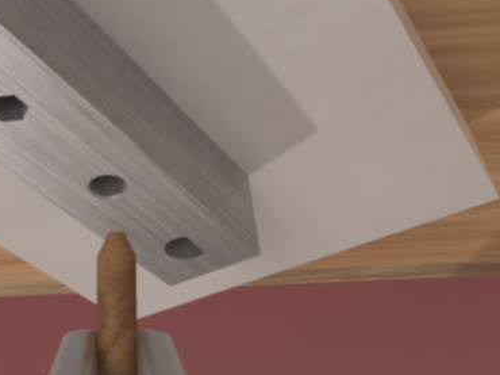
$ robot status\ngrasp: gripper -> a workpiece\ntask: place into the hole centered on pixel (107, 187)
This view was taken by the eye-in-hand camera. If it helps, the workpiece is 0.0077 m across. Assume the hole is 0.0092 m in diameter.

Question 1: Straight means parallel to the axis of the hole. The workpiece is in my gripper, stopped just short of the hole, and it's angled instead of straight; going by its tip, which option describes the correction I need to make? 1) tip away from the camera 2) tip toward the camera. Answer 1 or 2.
1
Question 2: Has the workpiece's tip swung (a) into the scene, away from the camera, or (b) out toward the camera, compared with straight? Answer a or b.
b
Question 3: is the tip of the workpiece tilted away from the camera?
no
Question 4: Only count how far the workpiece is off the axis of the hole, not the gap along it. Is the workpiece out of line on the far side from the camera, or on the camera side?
On the camera side, 24 mm.
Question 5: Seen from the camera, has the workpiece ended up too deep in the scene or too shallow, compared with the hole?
Too shallow
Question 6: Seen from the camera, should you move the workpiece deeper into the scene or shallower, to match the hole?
Deeper
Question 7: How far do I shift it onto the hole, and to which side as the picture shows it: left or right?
2 mm to the left
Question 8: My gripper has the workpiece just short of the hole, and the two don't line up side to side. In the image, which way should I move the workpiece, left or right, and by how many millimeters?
Left, 2 mm
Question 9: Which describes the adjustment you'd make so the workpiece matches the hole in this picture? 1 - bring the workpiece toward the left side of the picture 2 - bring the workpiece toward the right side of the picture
1
